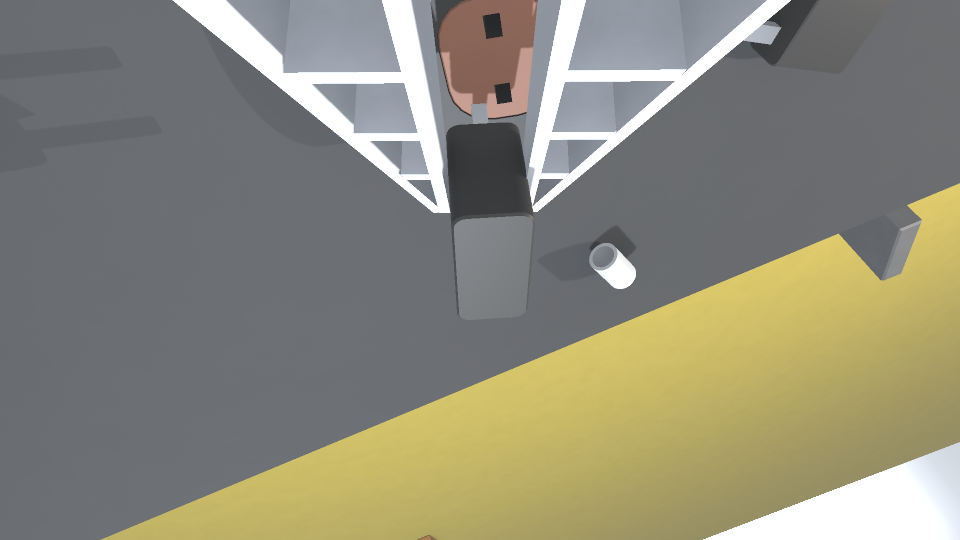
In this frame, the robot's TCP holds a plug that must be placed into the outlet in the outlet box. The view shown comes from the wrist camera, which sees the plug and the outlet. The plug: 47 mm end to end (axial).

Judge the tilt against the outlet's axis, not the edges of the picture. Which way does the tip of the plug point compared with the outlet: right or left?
Left

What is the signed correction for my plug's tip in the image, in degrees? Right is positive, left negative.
2°

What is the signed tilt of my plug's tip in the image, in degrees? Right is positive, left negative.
-2°

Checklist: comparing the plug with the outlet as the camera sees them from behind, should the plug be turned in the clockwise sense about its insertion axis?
No

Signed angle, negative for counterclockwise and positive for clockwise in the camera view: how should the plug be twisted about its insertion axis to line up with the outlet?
-9°

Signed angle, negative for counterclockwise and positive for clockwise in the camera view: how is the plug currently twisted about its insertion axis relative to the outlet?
9°

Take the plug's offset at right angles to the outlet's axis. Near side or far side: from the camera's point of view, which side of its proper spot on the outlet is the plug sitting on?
Far side

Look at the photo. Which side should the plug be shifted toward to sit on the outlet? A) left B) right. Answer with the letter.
B

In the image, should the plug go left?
No

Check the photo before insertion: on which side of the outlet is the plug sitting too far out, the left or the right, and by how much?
The left, 7 mm
